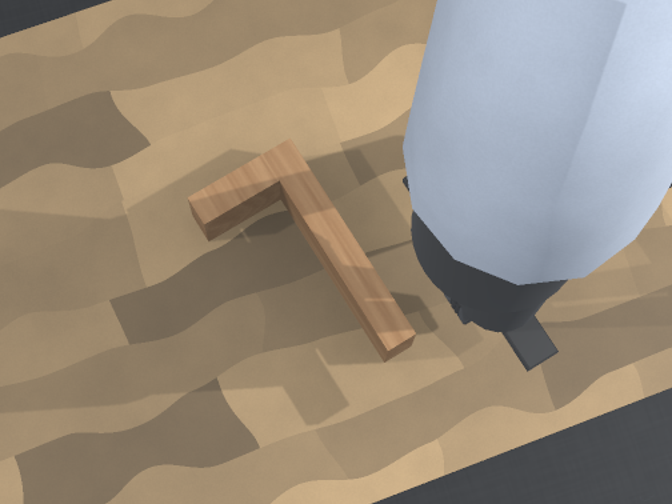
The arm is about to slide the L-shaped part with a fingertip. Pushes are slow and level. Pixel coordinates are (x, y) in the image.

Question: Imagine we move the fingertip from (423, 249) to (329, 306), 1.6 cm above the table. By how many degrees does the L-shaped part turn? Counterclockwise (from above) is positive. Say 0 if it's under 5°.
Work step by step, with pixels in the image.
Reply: In the image, it goes mostly left.
The center of mass is at (309, 236).
The push's line passes below the center of mass.
Pushing left, below the center of mass, turns it clockwise.
Answer: -24
